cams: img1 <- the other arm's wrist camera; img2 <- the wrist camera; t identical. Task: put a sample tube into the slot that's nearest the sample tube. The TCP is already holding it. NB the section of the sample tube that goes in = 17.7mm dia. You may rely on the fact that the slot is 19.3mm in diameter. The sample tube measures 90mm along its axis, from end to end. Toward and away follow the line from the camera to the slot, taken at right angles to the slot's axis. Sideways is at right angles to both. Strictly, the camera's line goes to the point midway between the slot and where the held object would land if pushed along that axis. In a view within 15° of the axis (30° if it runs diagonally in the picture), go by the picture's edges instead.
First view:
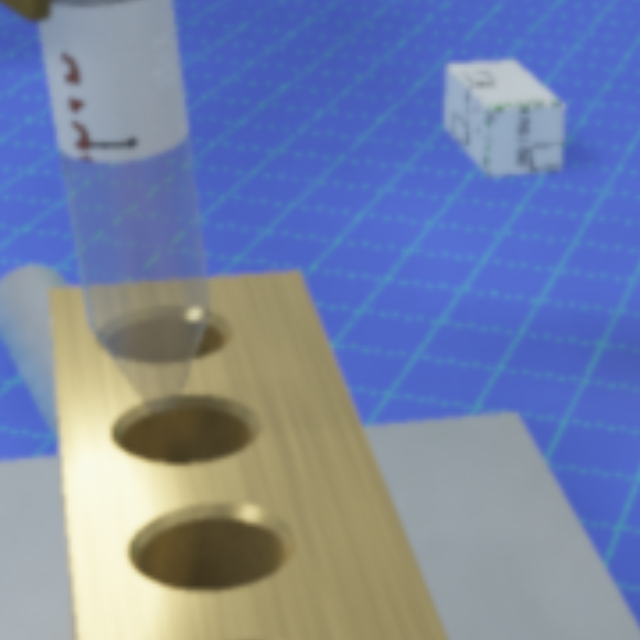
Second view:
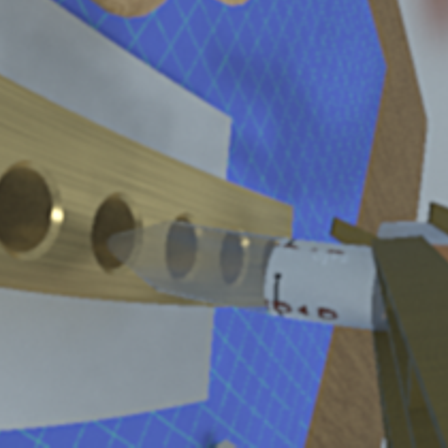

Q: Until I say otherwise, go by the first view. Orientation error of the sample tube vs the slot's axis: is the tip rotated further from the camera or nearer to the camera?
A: further

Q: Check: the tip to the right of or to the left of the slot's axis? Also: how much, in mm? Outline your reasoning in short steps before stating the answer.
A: Tip at (163, 405), slot at (185, 428)
Gap along the axis ≈ 1.9 mm
Pushed straight in, it lands at (163, 416)
Its miss has a component of 21.9 px to the left
Scale that way ≈ 6.83 px/mm
Offset = 21.9 / 6.83 = 3.2 mm
Answer: left, 3.2 mm

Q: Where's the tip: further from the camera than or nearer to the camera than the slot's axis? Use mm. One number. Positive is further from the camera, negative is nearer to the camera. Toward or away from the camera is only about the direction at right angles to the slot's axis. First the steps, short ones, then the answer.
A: The first view: tip at (163, 405), slot at (185, 428)
The second view: tip at (112, 243), slot at (118, 234)
Let g be the gap along the axis, d the offset away from the first view's camera, and s the offset to the right in the first view
s ≈ -3.2 mm
In the first view it looks 3.7 mm out along the axis: 0.88 g + 0.47 d = 3.7
In the second view it looks -1.3 mm out along the axis: 0.8 g - 0.6 d + 0.09 s = -1.3
Solving: g = 1.9 mm, d = 4.3 mm
Answer: 4.3

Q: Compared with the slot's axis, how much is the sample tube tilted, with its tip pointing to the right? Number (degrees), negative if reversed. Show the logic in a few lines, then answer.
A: Tip at (163, 405)
50 mm back along its center line: (118, 97)
If it were straight, that would be at (150, 87)
The difference has a component of 31.7 px to the left
At about 7.4 px/mm, that's 31.7 / 7.4 = 4.3 mm
Its tail end leans asin(4.3 / 50) = 5° that way, so its tip points to the right
Answer: 5
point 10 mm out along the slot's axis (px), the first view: (183, 368)
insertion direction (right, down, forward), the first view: [-0.05, 0.92, 0.38]
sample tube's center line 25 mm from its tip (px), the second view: (201, 263)
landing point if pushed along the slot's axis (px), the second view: (106, 242)
